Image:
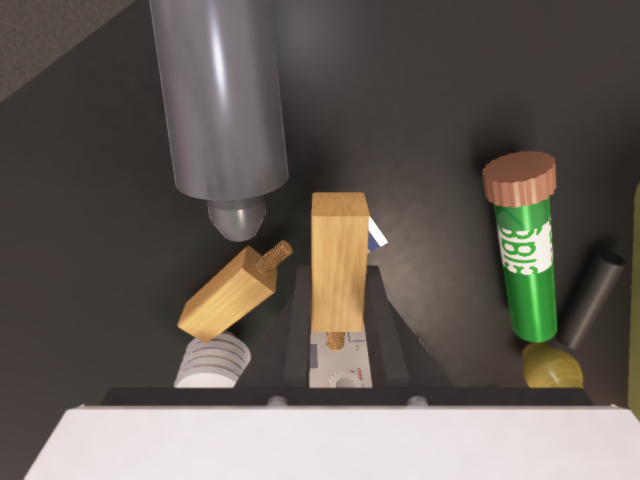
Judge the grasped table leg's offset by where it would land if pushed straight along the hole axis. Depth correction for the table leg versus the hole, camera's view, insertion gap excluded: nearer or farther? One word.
nearer
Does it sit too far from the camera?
Yes.
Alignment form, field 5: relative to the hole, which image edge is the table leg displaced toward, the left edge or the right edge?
Left edge
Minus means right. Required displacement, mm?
-5.3 mm
